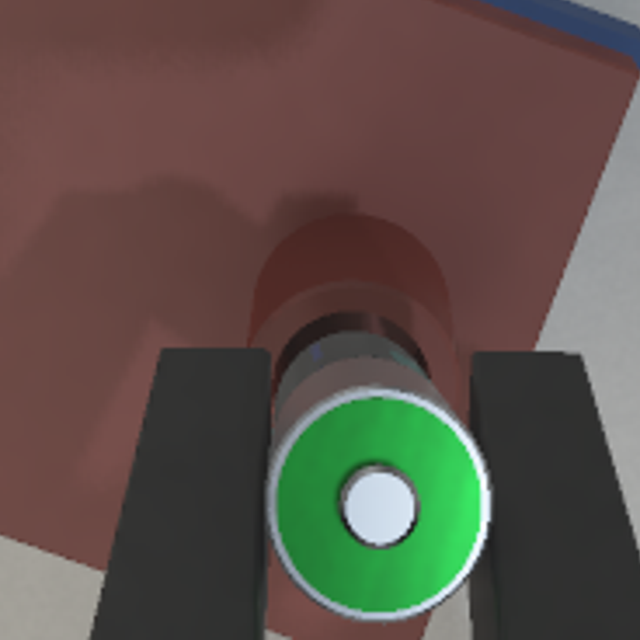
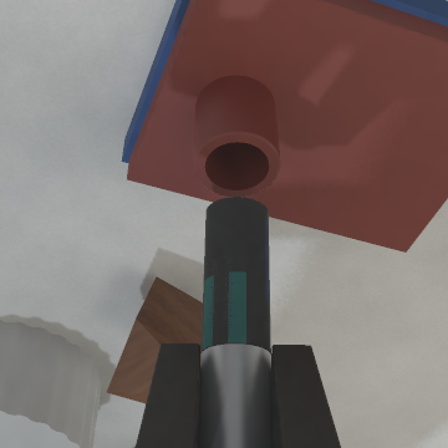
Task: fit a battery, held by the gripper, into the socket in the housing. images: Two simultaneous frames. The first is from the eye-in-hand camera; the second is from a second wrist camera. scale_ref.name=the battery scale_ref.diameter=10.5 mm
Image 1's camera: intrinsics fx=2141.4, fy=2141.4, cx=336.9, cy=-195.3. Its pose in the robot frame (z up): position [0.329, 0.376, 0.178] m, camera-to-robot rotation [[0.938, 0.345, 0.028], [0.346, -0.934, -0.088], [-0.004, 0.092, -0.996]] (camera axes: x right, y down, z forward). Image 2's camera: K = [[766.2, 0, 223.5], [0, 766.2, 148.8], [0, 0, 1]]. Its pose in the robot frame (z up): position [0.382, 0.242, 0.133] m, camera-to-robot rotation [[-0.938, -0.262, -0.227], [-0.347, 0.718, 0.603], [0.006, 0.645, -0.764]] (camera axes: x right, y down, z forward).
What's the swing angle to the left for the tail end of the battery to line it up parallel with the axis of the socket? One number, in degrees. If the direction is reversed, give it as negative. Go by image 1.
1

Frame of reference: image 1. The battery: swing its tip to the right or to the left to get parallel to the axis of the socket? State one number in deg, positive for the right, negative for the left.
1

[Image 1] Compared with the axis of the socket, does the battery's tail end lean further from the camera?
No

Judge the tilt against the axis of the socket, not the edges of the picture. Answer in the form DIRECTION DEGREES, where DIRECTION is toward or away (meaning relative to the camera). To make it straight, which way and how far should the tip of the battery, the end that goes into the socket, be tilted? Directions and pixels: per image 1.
toward 16

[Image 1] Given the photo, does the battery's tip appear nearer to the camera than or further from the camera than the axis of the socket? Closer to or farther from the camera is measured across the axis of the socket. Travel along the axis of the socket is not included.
Nearer

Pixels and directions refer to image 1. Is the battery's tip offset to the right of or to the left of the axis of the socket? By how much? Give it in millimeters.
0.2 mm right
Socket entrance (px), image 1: (351, 389)
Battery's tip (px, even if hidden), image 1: (354, 412)
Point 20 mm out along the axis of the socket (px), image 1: (352, 508)
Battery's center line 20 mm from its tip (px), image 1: (363, 446)
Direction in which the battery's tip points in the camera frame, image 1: [-0.02, 0.18, 0.98]
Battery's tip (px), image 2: (237, 210)
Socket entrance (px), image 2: (237, 166)
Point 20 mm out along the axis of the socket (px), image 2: (239, 252)
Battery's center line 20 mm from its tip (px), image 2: (236, 325)
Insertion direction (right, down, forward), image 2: [-0.01, -0.64, 0.76]
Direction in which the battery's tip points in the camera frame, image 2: [0.02, -0.83, 0.56]
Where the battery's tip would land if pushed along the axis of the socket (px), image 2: (236, 174)
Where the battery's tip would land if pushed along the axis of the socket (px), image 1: (353, 364)

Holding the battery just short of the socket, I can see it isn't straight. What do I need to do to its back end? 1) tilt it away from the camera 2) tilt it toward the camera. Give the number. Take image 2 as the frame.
2

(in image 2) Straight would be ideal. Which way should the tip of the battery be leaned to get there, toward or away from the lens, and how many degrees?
Away from the lens, 16°

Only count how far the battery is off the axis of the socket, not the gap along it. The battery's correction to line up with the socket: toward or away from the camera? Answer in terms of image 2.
Toward

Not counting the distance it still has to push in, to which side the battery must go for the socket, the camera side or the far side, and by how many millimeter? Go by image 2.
To the camera side, 1.8 mm.
